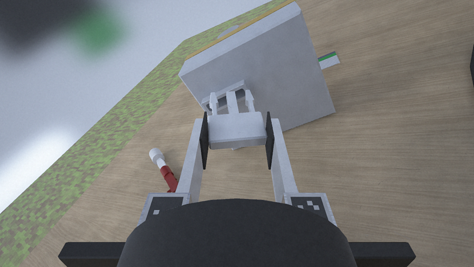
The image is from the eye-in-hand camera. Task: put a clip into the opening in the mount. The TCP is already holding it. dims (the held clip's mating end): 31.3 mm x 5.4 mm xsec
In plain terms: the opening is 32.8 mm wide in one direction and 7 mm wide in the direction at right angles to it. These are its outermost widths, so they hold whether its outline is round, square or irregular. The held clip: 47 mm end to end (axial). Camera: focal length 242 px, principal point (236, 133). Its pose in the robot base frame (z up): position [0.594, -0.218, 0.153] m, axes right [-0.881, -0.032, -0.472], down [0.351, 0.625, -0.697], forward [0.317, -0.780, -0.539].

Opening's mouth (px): (225, 100)
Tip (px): (230, 94)
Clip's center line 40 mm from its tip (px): (237, 134)
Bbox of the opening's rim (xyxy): [205, 87, 247, 111]
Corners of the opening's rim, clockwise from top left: (205, 105), (242, 87), (247, 95), (210, 111)
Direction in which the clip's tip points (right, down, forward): [-0.12, -0.74, 0.66]
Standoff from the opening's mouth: 5.5 mm
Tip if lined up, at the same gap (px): (225, 104)
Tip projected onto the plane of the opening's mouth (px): (230, 90)
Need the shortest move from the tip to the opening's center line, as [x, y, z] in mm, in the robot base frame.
[7.6, -0.1, -5.8]
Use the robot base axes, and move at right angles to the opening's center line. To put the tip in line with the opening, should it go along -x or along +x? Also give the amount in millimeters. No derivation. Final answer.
+x, 7.6 mm
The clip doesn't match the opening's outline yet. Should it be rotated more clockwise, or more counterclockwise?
It should be rotated more counterclockwise.
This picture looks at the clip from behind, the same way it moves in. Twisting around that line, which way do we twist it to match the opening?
Counterclockwise.
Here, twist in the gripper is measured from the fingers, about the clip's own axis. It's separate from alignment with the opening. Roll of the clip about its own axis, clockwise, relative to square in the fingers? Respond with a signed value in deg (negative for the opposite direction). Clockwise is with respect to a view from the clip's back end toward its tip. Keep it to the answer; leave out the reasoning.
0
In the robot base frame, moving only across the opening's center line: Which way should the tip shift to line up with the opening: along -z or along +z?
-z
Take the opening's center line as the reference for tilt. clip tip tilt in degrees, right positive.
-10
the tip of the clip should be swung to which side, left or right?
right
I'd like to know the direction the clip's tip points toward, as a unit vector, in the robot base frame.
[0.06, -0.97, 0.21]
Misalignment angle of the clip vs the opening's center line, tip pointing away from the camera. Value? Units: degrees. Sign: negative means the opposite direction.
-8
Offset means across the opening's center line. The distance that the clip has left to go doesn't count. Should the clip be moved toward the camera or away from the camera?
away from the camera
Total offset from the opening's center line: 9.6 mm
